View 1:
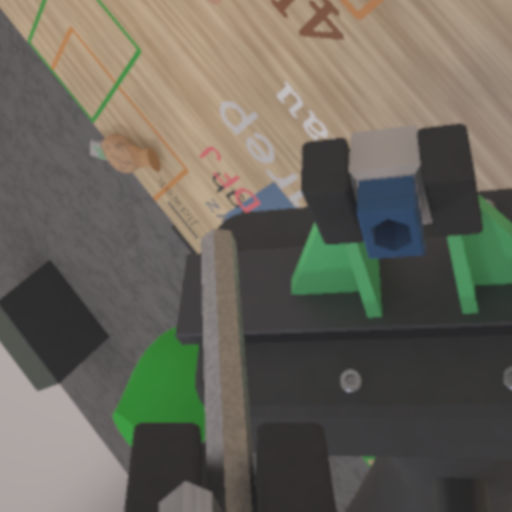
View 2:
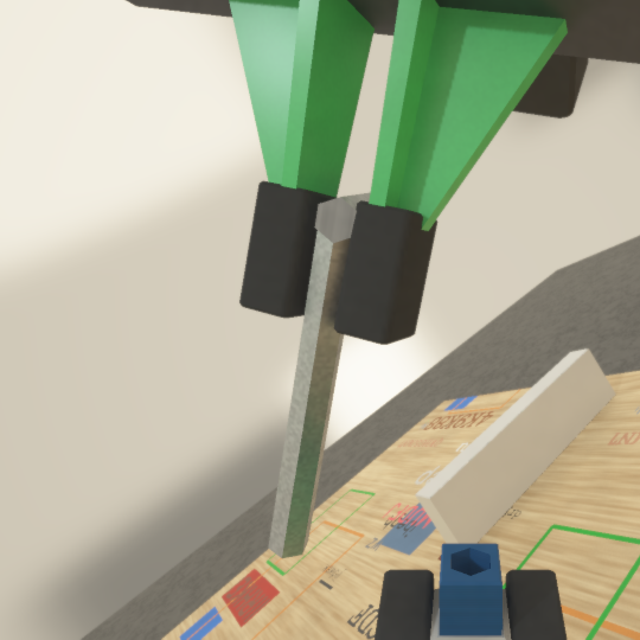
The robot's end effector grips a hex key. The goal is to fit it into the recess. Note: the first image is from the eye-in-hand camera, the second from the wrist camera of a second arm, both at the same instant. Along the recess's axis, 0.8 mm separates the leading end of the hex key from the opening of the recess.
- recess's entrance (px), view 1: x=391, y=235
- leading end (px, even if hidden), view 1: x=218, y=239
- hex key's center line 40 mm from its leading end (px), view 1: x=229, y=452
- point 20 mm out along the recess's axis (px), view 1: x=393, y=327
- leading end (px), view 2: x=288, y=546
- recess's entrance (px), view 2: x=470, y=561
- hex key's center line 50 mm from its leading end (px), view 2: x=334, y=266
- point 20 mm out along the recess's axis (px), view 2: x=470, y=446
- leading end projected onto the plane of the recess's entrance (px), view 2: x=288, y=550
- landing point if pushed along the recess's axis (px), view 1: x=219, y=236
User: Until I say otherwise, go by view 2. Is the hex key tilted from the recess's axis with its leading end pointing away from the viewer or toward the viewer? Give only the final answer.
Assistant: away
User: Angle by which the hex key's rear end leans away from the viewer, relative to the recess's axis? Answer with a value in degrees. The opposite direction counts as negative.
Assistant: -8
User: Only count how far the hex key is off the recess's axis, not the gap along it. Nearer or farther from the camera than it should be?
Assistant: farther
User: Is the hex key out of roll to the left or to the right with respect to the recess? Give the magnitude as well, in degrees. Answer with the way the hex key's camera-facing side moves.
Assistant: 0°
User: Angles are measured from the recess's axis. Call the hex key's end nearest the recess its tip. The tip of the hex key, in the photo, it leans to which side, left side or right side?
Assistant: left
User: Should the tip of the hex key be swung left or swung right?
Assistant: It should be swung right.
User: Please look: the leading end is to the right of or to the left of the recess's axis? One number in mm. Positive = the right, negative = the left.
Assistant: -30.4
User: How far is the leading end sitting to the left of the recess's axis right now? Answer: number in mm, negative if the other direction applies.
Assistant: 30.4
